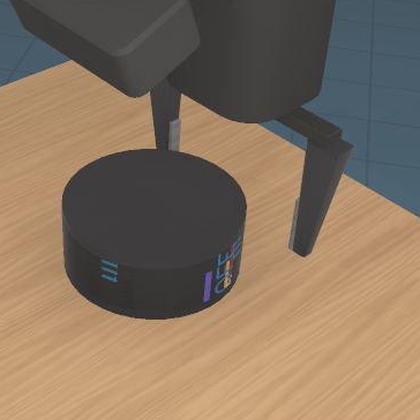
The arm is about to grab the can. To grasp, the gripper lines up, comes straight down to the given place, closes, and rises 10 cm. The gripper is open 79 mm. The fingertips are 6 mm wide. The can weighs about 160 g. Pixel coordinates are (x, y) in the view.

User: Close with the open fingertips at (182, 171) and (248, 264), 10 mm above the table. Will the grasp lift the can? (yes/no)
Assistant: no
